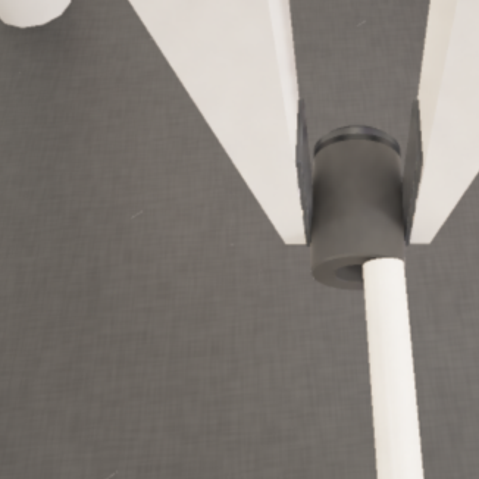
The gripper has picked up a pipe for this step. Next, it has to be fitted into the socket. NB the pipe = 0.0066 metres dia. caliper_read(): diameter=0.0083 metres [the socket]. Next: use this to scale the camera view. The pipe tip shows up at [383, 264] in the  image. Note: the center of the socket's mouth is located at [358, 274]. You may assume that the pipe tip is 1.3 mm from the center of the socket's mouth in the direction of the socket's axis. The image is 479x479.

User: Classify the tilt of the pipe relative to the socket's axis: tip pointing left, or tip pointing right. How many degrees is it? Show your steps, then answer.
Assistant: Tip at [383, 264]
30 mm back along its center line: [398, 459]
If it were straight, that would be at [388, 458]
The difference has a component of 10.8 px right
At about 6.9 px/mm, that's 10.8 / 6.9 = 1.6 mm
Its rear end leans asin(1.6 / 30) = 3° that way, so its tip points left
Answer: 3 degrees left
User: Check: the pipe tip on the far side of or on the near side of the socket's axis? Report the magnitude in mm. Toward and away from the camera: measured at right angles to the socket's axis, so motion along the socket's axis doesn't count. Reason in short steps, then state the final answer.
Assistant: Tip at [383, 264], socket at [358, 274]
Gap along the axis ≈ 1.3 mm
Pushed straight in, it lands at [382, 257]
Its miss has a component of 16.3 px to the near side
Scale that way ≈ 2.26 px/mm
Offset = 16.3 / 2.26 = 7.2 mm
Answer: 7.2 mm to the near side
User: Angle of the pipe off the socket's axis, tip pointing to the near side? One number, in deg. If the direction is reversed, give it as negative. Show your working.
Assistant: If it were straight, the pipe would be seen about 67° from end-on
It's seen about 73° from end-on
Its rear end leans 73 - 67 = 6° to the far side, so its tip points to the near side
Answer: 6
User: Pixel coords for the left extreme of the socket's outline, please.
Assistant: [334, 274]
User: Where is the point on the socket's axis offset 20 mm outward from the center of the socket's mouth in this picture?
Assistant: [359, 390]
